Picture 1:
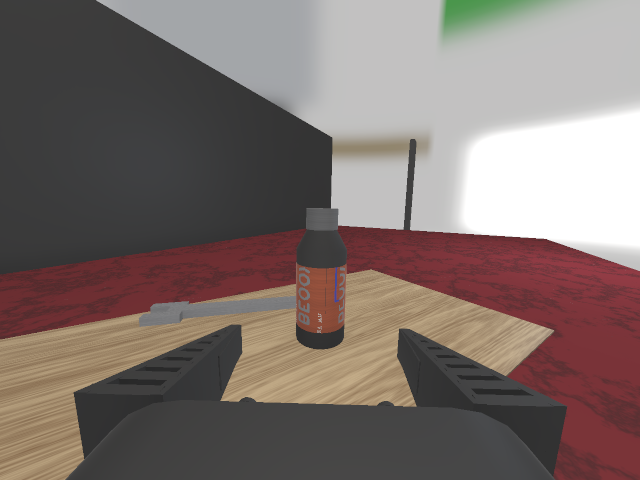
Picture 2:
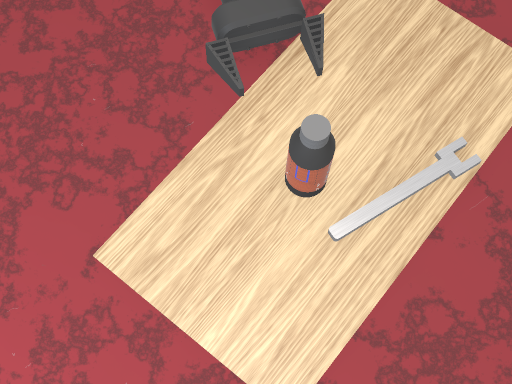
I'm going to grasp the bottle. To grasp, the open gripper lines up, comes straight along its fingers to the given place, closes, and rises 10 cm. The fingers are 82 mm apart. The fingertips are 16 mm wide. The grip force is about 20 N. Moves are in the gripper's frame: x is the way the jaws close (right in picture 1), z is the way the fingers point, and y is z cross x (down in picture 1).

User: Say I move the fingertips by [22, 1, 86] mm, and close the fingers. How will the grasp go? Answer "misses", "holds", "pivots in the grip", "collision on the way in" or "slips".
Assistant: collision on the way in
